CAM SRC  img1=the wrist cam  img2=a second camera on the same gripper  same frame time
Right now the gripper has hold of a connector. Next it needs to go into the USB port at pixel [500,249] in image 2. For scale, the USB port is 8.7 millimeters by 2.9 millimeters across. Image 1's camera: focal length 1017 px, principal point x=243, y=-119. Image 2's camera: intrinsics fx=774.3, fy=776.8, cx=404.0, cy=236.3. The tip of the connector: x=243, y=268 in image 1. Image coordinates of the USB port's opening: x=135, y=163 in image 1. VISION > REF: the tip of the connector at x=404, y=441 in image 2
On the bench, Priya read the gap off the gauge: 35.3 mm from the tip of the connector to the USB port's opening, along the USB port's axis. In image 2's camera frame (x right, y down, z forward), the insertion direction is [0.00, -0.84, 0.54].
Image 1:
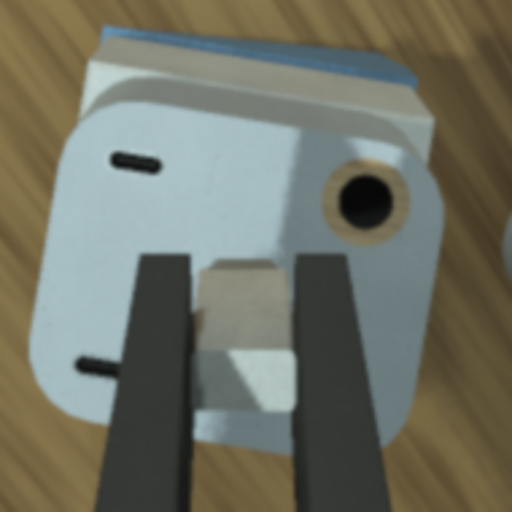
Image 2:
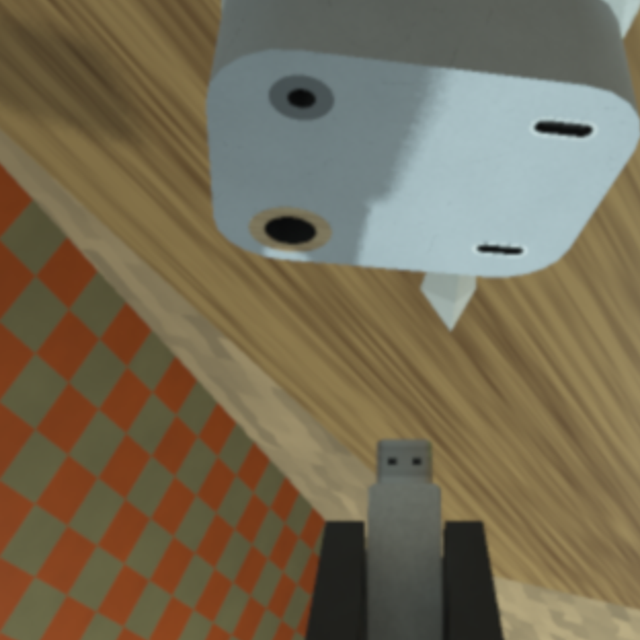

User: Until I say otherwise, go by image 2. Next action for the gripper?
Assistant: Turn the connector 9.7° clockwise, as seen from its back end. Shift the connector 17 mm to the right and 4 mm further from the camera. Then push it straight in.
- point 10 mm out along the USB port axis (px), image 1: x=128, y=182
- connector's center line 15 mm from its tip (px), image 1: x=243, y=322
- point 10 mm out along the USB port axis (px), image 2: x=504, y=299
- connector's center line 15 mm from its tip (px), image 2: x=404, y=547
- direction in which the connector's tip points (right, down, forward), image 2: [0.00, -0.84, 0.54]
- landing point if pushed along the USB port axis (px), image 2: x=404, y=241
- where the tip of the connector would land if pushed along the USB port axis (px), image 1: x=243, y=179

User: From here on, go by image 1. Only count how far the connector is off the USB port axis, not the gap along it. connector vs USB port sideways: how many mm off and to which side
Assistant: 17 mm, right

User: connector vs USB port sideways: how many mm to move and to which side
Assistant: 17 mm, left
